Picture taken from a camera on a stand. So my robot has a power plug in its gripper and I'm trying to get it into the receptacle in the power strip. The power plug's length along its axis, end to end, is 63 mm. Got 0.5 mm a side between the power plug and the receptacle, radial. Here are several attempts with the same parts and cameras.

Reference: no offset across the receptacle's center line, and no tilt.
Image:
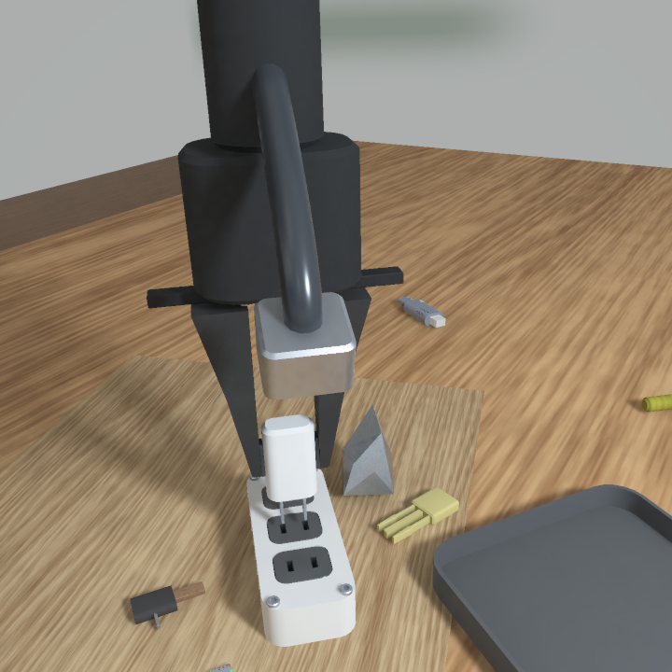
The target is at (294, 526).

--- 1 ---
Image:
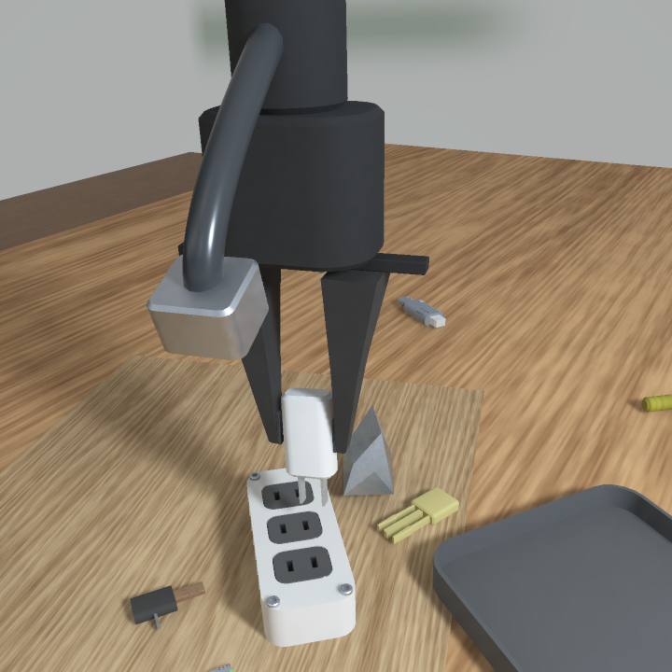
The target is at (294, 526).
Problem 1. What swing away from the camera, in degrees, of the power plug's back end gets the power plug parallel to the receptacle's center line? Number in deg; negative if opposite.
-11
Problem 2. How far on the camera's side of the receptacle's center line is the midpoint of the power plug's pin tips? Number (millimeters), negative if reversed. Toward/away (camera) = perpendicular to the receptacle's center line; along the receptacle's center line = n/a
6
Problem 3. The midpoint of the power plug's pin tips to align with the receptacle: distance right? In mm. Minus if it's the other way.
-12
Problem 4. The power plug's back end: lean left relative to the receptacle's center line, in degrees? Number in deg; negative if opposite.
0
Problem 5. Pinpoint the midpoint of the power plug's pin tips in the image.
(313, 502)

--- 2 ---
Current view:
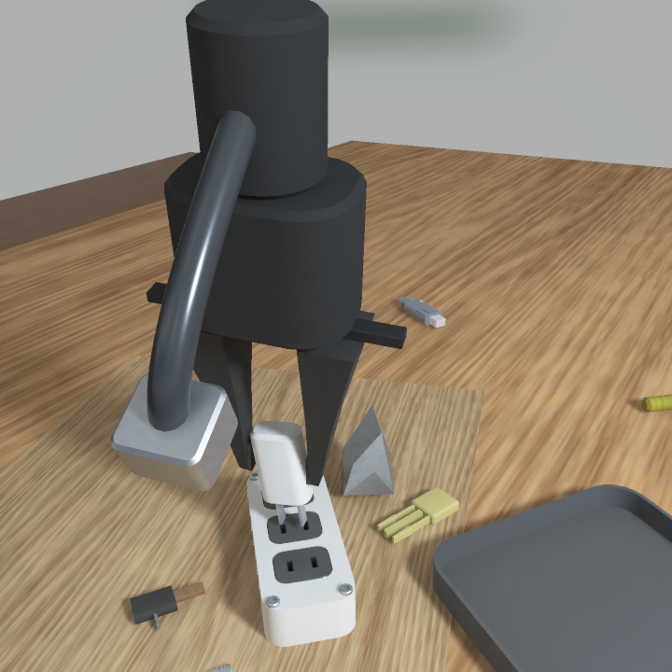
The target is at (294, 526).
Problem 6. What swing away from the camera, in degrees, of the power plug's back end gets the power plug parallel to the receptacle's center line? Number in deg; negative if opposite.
0
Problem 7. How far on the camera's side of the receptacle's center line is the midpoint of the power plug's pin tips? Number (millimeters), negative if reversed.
0
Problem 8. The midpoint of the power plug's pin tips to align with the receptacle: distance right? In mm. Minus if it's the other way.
0
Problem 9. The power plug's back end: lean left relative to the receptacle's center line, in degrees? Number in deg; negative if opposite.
6
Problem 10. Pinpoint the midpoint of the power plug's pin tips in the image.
(293, 522)

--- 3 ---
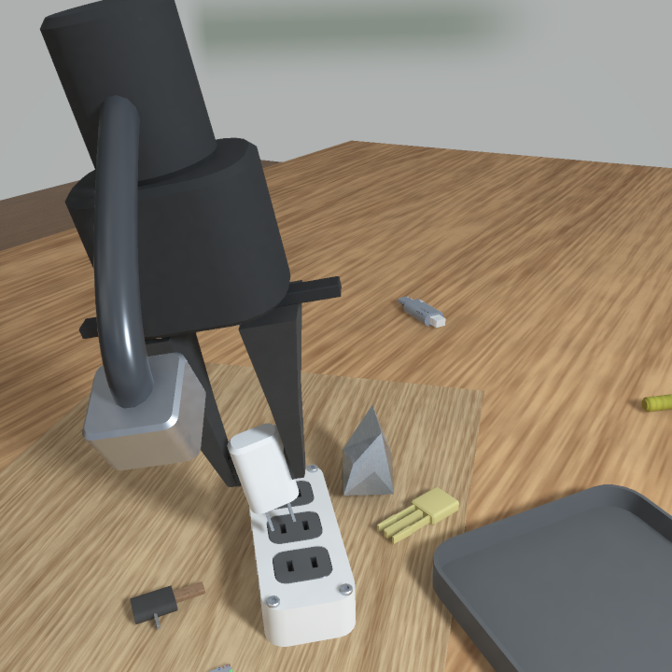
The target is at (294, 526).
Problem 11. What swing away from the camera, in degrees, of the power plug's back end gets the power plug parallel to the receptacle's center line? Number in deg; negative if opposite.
5
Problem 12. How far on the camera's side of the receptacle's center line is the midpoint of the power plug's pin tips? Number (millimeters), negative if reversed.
4
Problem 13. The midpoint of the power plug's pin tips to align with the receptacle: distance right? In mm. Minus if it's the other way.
6
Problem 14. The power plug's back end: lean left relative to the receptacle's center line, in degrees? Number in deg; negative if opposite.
11
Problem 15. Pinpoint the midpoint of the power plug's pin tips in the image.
(282, 523)

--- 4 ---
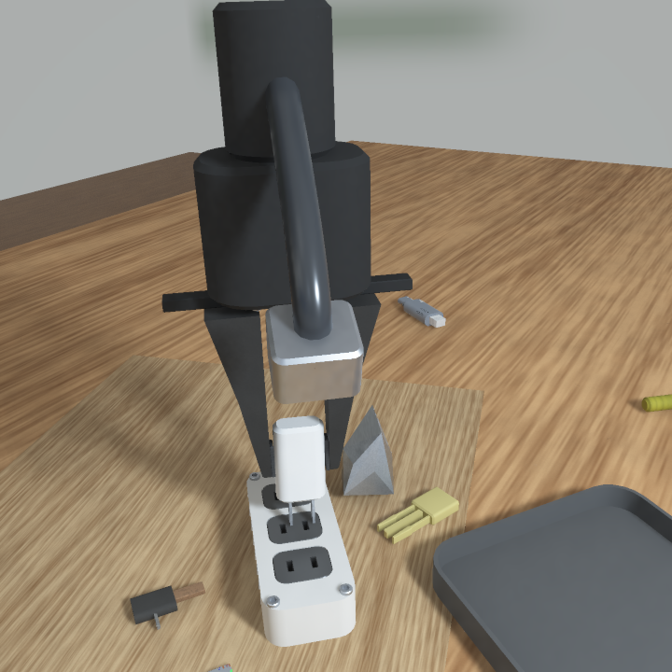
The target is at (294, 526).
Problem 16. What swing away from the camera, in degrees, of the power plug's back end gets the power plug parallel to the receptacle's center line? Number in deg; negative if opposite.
-4
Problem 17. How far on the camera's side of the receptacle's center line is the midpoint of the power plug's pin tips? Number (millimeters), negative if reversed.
-3
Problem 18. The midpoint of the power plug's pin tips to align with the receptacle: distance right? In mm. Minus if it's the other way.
-5
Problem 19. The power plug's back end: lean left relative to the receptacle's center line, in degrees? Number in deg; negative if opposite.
-1
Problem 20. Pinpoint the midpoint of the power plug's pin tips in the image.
(302, 521)

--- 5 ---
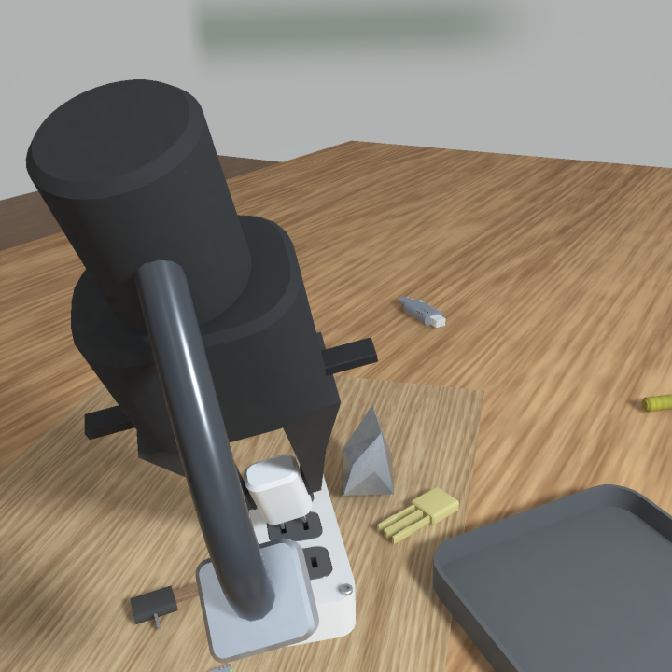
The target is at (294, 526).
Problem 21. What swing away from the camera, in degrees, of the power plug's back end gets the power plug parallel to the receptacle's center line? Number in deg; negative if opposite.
27
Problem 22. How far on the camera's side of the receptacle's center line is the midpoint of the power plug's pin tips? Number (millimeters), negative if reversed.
-2
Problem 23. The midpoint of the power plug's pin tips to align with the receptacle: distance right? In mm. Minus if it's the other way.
0
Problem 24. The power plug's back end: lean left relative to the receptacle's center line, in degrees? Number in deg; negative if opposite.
9
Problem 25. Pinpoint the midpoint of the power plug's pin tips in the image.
(293, 520)

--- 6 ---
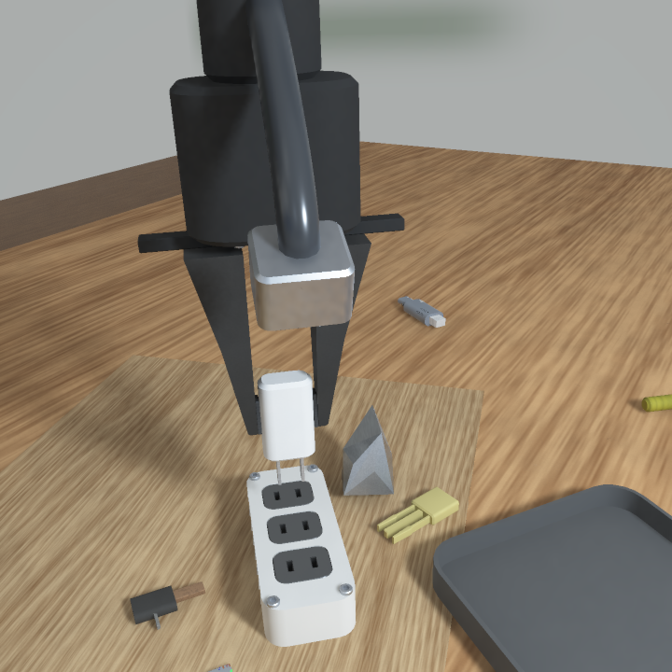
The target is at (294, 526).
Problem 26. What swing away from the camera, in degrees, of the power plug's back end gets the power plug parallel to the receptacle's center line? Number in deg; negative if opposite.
0
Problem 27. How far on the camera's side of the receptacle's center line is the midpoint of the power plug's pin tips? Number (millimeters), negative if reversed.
0
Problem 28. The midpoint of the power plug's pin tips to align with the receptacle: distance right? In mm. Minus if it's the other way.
0
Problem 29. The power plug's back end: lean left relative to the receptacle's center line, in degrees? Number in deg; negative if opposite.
0
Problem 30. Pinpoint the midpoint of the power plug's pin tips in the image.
(291, 480)

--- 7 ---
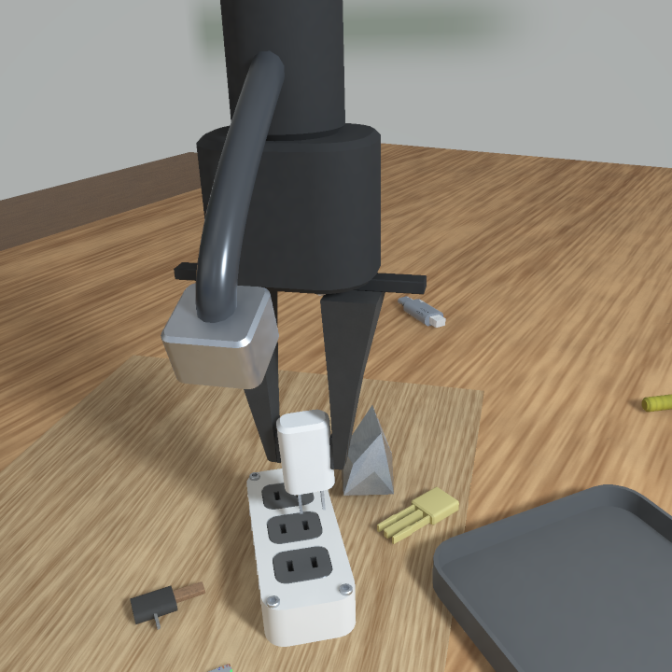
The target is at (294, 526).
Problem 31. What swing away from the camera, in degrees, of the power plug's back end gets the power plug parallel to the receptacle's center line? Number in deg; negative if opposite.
6
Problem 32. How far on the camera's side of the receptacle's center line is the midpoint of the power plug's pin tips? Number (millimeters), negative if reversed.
-2
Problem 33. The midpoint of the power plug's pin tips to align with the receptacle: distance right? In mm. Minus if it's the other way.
-11
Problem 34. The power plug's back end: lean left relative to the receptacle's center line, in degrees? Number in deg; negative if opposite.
2
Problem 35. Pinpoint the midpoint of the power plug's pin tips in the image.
(312, 508)
